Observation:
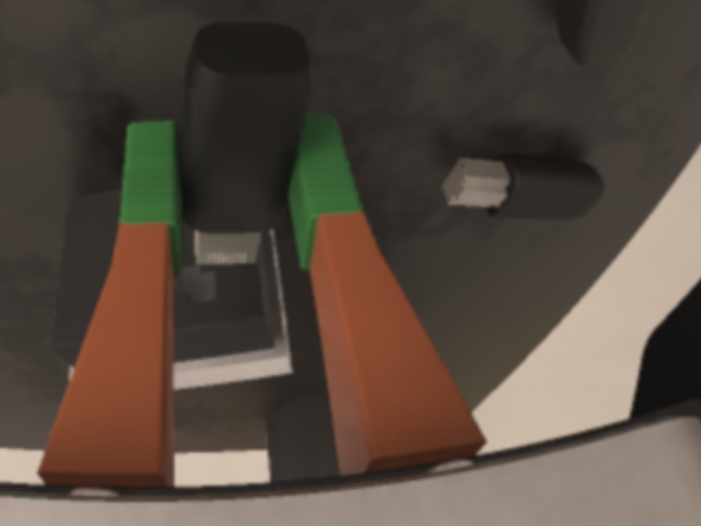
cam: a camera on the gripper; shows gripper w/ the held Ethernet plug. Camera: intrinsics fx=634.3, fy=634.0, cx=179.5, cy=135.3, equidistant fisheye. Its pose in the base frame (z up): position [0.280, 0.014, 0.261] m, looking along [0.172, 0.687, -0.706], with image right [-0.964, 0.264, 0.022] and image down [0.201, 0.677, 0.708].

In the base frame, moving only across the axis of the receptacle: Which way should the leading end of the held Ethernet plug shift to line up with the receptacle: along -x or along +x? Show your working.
Move right ≈ -10.2 mm, along [-0.95, 0.00, -0.30]
Move to the far side ≈ 4.5 mm, along [0.30, 0.00, -0.95]
x: -10.2 × -0.95 + 4.5 × 0.3 = 11.0 mm
Answer: +x
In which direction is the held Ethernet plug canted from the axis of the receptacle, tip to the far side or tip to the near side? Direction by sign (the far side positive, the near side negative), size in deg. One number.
6
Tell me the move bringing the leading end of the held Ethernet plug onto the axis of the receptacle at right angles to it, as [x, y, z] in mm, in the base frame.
[11.1, 0.0, -1.2]
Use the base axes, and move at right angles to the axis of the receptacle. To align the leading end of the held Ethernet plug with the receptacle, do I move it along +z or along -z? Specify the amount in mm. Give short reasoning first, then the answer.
Move right ≈ -10.2 mm, along [-0.95, 0.00, -0.30]
Move to the far side ≈ 4.5 mm, along [0.30, 0.00, -0.95]
z: -10.2 × -0.3 + 4.5 × -0.95 = -1.2 mm
Answer: 1.2 mm -z
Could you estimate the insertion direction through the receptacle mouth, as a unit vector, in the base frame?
[0.00, 1.00, 0.00]
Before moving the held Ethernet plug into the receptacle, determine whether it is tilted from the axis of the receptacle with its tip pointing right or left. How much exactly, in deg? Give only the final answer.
16° left
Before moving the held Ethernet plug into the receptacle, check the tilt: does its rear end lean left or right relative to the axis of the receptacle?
Right
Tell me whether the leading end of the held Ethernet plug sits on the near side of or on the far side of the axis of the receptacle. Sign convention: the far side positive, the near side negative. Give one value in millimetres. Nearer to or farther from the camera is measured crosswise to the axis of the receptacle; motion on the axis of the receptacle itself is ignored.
-4.5
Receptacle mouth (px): (188,289)
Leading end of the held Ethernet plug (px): (224,250)
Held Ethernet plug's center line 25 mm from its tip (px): (236,168)
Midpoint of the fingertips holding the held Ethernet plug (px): (232,146)
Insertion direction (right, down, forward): [0.26, 0.68, 0.69]
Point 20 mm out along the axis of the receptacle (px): (162,239)
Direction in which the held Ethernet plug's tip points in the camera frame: [-0.03, 0.70, 0.72]
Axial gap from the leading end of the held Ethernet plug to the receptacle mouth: 14.3 mm
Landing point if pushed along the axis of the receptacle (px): (238,285)
